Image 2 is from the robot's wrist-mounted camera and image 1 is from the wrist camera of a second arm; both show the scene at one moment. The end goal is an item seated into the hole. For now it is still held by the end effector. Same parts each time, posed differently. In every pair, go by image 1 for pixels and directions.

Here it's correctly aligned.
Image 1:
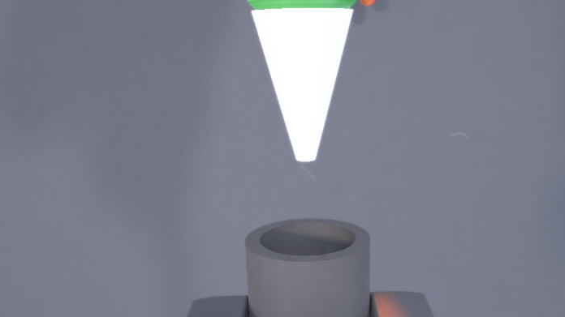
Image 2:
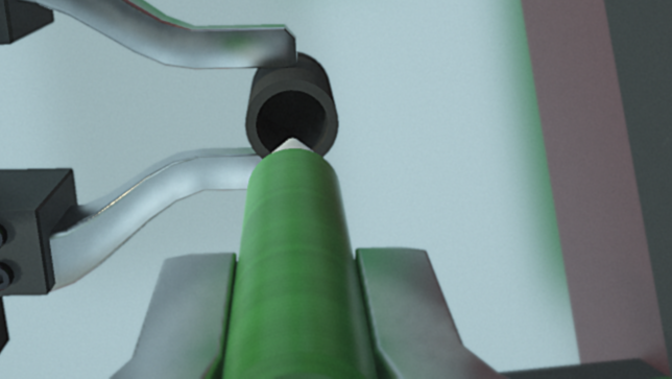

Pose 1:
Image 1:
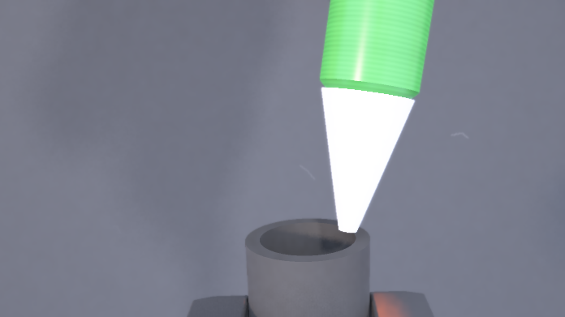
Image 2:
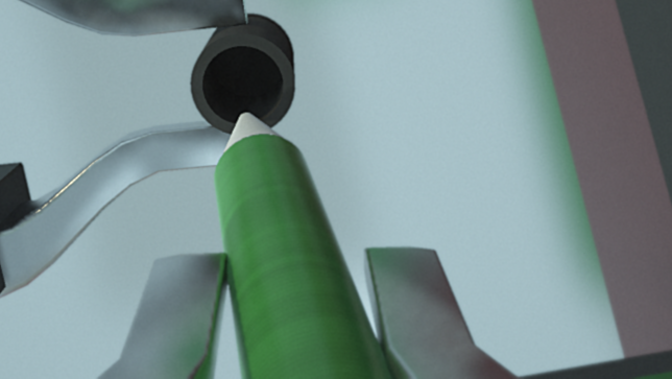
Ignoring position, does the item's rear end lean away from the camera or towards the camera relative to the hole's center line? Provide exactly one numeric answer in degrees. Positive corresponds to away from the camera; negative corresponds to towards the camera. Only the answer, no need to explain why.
+9

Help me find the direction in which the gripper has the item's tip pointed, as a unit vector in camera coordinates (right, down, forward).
[-0.14, 0.98, 0.14]

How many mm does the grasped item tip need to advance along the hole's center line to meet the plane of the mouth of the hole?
0.9 mm

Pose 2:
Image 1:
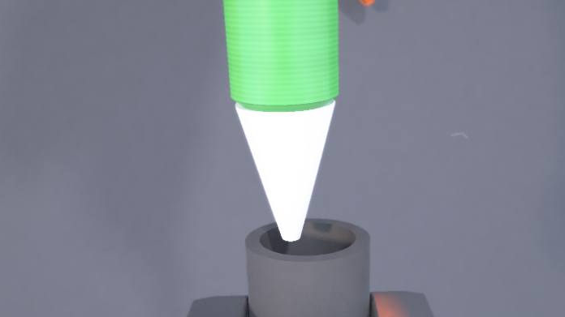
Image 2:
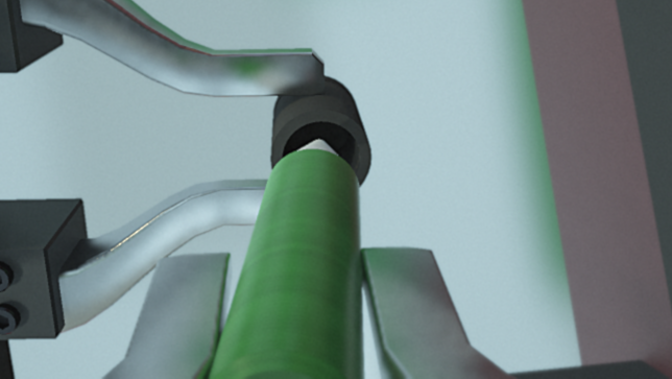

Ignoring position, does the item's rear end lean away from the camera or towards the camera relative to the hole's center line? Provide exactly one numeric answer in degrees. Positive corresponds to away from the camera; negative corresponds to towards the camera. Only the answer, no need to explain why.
-5

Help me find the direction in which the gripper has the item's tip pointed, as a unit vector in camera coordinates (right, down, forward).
[0.02, 0.93, 0.37]

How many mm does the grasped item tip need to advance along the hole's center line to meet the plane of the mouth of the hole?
0.3 mm

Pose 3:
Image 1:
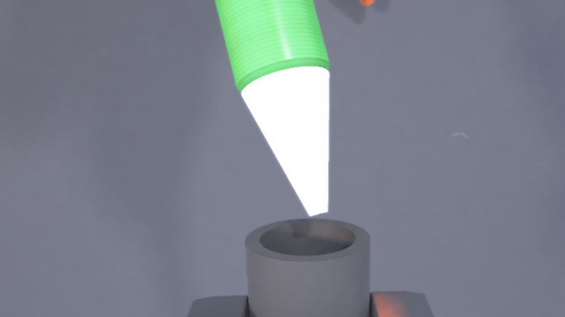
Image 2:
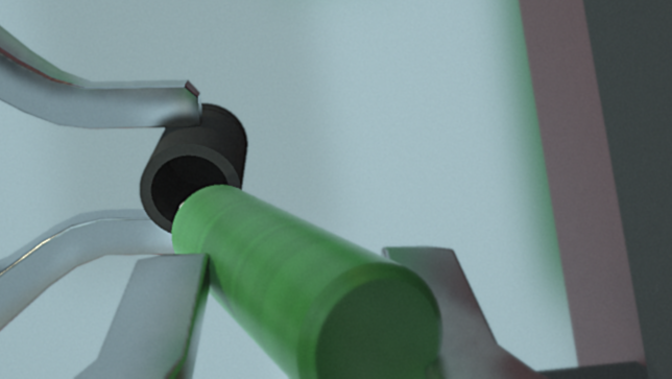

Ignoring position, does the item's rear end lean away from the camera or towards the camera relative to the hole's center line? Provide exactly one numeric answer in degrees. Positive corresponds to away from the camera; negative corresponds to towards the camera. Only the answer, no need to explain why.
+22

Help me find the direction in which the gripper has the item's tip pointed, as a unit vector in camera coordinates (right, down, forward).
[0.25, 0.97, -0.08]

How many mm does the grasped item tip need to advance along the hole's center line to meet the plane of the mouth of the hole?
3.2 mm

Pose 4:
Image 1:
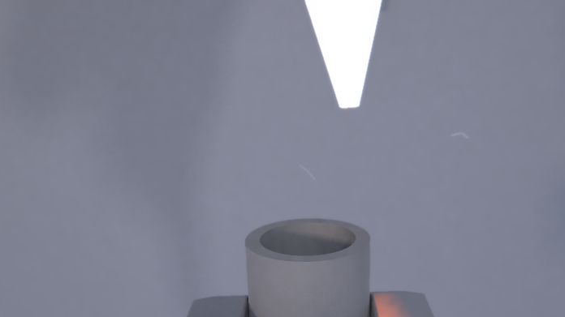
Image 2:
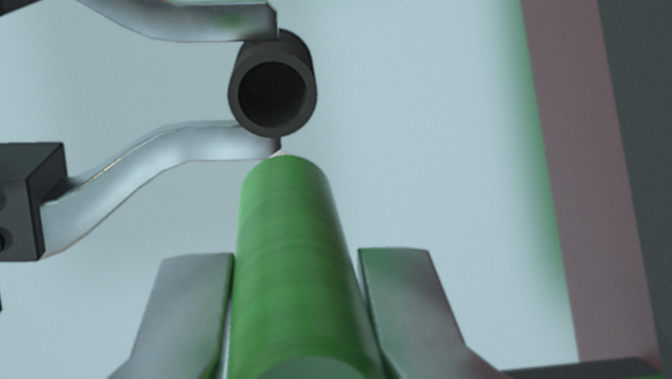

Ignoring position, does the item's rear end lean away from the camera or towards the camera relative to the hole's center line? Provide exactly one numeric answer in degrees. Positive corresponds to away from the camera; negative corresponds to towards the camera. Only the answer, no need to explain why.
+2

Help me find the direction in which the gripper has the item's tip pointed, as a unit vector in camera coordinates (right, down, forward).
[0.06, 0.97, 0.25]

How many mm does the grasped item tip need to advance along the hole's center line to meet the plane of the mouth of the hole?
16.5 mm
